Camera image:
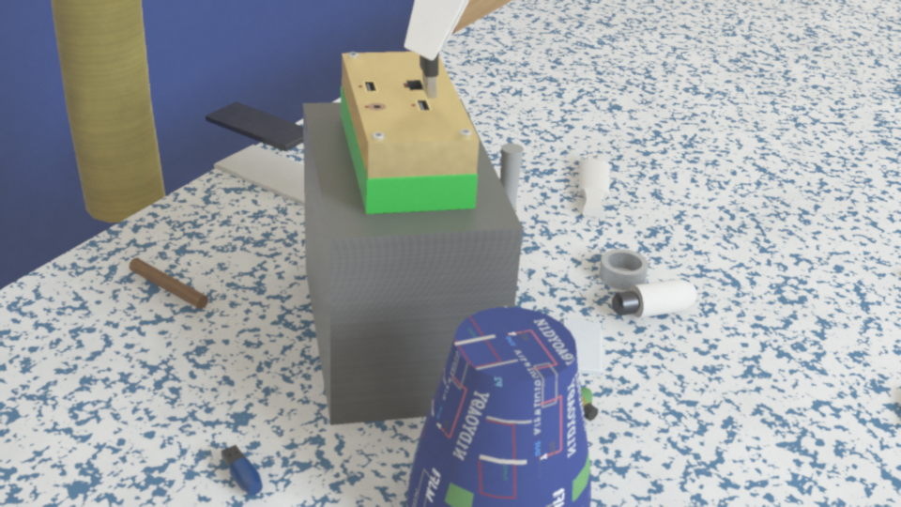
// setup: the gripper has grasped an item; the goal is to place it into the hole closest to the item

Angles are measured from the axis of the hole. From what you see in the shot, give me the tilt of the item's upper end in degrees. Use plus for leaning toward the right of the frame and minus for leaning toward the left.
-4°
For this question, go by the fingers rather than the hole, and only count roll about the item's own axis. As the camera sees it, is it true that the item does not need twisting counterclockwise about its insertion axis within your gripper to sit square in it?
Yes
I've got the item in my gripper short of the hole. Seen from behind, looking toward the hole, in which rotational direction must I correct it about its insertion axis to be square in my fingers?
Clockwise
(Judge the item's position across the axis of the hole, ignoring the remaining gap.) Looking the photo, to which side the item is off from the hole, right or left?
Right
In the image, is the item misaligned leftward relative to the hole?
No
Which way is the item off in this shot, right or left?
It's off to the right.
